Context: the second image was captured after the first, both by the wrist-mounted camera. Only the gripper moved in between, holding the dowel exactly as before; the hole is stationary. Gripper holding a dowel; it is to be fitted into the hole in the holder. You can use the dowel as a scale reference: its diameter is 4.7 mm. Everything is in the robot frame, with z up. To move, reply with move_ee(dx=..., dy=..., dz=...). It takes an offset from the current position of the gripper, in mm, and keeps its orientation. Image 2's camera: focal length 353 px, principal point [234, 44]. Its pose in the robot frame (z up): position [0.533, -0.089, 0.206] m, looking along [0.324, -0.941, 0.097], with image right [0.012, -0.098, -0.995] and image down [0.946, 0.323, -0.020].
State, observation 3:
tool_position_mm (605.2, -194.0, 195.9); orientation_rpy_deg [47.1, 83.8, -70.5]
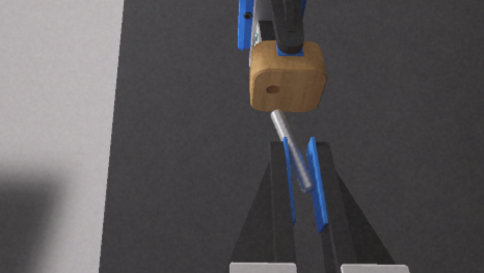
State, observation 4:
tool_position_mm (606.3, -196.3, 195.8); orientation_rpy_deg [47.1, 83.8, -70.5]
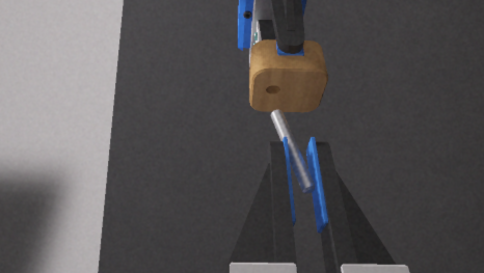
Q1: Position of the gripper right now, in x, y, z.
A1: (606.3, -196.3, 195.8)
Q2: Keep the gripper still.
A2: move_ee(dx=0.0, dy=0.0, dz=0.0)
